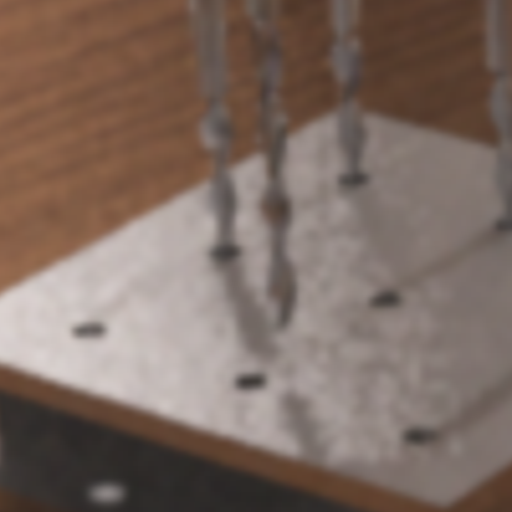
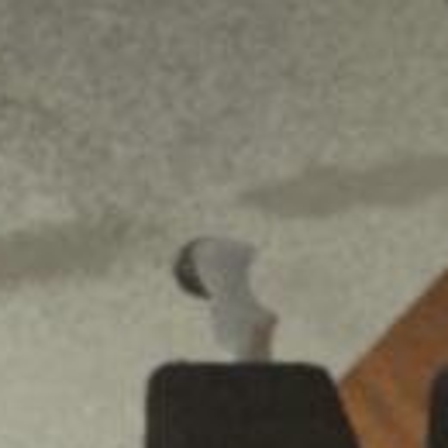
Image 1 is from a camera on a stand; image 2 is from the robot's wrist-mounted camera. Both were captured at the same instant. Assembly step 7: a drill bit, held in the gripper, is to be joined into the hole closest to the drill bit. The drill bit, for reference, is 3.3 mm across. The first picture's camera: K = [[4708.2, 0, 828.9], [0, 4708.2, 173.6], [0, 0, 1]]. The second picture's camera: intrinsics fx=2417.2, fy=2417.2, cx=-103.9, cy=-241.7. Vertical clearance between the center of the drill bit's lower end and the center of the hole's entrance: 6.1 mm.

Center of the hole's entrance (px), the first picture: [250, 382]
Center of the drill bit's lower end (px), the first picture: [283, 324]
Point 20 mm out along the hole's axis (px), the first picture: [236, 200]
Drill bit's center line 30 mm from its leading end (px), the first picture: [265, 44]
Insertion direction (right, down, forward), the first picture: [0.02, 0.91, 0.42]
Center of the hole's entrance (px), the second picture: [207, 268]
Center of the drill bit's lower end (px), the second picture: [224, 251]
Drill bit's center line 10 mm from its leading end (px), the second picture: [249, 334]
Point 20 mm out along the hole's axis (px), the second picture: [264, 443]
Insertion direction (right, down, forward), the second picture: [-0.01, -0.20, 0.98]
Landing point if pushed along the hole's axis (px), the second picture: [208, 206]
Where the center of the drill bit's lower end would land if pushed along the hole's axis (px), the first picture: [287, 379]

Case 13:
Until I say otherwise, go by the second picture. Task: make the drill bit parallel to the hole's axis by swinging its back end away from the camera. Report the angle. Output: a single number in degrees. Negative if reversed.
+1

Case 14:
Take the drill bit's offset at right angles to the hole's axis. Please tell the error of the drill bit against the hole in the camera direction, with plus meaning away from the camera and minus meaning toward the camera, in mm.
-3 mm

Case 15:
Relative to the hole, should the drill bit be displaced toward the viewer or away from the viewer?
Away from the viewer

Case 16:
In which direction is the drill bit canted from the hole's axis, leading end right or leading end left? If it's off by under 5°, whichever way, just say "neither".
neither

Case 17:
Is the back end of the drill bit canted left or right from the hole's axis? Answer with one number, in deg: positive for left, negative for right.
+1
